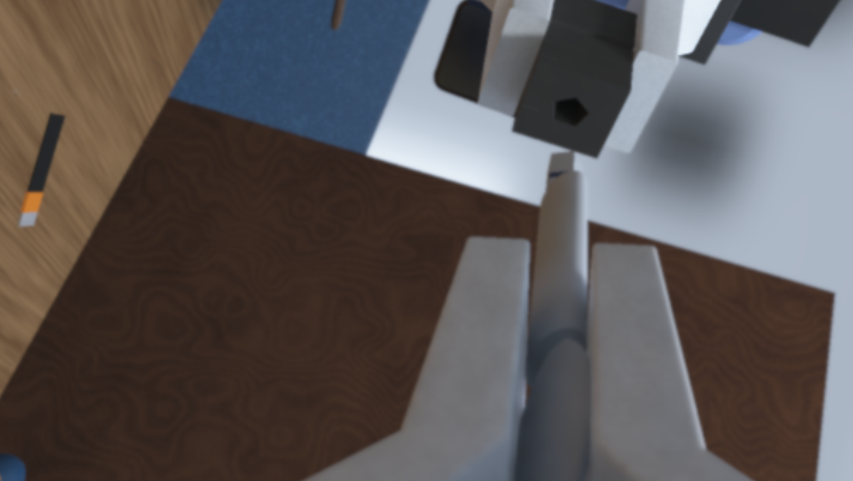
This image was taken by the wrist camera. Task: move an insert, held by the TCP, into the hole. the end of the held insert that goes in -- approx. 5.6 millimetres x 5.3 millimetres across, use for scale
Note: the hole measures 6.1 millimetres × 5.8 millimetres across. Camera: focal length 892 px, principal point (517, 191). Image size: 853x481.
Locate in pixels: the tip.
(564, 165)
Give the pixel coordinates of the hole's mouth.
(569, 111)
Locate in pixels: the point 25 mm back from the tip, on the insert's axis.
(560, 258)
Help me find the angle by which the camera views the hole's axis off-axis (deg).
39 degrees
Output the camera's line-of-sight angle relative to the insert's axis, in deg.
27 degrees
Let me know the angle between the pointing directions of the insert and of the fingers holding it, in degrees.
0 degrees
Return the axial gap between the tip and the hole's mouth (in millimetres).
16.7 mm
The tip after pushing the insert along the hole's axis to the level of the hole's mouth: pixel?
(575, 96)
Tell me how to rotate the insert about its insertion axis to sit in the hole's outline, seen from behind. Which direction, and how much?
Counterclockwise, 9 degrees
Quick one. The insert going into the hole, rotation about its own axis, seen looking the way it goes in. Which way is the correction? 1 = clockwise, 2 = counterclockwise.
2
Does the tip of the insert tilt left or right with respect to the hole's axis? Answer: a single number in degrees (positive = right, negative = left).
-3
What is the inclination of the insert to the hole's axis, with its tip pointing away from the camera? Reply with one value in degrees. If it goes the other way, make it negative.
15
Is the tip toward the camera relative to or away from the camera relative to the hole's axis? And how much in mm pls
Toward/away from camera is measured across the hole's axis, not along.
Toward, 3.3 mm
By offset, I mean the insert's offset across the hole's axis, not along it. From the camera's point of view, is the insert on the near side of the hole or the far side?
The near side.
